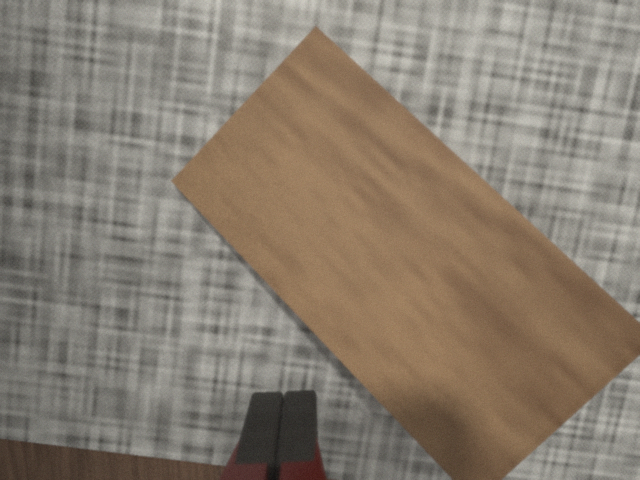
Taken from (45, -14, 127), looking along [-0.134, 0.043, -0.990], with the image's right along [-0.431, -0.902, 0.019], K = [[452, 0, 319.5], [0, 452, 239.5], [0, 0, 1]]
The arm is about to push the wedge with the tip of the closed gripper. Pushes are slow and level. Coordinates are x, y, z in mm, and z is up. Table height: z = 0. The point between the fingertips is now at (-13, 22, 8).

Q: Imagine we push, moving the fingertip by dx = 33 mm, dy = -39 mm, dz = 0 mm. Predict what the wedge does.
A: It slides, and turns clockwise by about 35° (seen from above).

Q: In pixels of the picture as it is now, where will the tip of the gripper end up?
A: (360, 257)

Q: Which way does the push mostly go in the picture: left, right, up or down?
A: up

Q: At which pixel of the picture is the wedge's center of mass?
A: (426, 287)

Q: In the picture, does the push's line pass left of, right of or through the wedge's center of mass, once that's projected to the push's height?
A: Left of it

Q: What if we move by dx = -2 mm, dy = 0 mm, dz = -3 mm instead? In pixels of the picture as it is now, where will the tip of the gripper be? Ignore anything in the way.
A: (289, 422)

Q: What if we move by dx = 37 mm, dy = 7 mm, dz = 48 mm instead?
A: (132, 410)
